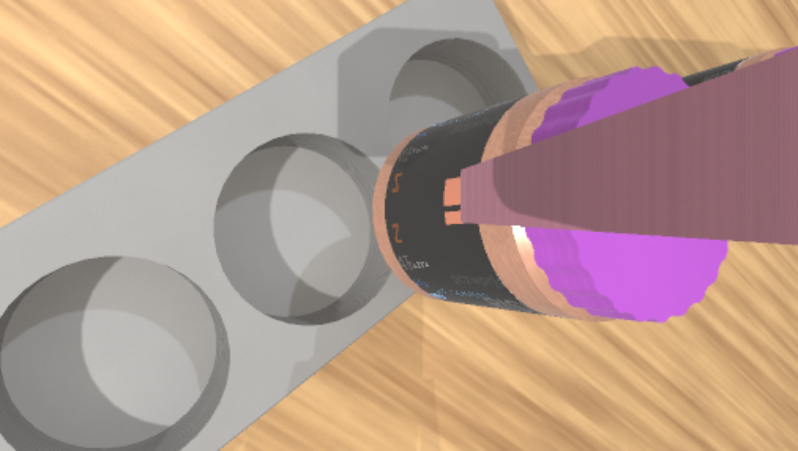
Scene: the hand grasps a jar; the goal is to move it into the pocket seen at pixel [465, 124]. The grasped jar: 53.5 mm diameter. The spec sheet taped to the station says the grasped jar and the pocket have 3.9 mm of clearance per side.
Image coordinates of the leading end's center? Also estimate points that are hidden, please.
(447, 213)
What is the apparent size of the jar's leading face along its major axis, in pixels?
161 px
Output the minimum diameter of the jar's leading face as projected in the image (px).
133 px
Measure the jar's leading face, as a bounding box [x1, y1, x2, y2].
[376, 132, 509, 293]
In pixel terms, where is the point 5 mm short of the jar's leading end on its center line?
(456, 212)
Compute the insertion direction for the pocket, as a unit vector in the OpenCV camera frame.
[-0.44, 0.00, 0.90]
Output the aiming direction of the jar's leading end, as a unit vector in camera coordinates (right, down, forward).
[-0.51, 0.00, 0.86]
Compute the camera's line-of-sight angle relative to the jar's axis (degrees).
34°
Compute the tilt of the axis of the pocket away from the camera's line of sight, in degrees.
33°
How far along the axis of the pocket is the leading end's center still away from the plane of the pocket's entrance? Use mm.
25 mm
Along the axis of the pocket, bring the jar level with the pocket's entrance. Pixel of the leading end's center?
(411, 217)
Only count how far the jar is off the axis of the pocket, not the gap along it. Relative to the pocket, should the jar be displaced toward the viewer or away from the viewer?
Away from the viewer
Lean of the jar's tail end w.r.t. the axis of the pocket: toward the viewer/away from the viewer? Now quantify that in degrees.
Away, 4°
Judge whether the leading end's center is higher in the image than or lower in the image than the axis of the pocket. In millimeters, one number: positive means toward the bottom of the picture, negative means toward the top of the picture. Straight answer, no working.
27
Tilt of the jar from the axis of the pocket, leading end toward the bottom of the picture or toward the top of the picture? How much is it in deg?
Up, 1°
